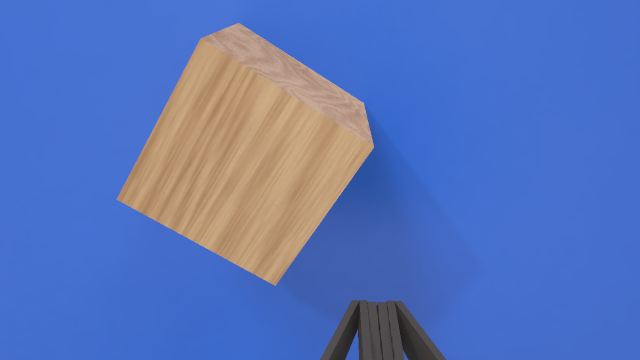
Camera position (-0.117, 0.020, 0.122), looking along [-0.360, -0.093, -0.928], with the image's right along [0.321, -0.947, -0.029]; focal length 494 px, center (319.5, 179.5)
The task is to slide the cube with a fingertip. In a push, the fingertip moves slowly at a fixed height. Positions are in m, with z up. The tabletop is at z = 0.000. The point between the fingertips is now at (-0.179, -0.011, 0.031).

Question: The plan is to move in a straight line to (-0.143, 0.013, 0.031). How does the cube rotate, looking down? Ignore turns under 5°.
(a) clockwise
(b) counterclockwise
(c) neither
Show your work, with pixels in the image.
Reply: The push goes from (375, 315) to (323, 136).
In the image, it goes mostly up.
The center of mass is at (255, 145). Projected to the push's height, it's at (245, 165).
The push's line passes right of the center of mass.
Pushing up, right of the center of mass, turns it counterclockwise.
Answer: b
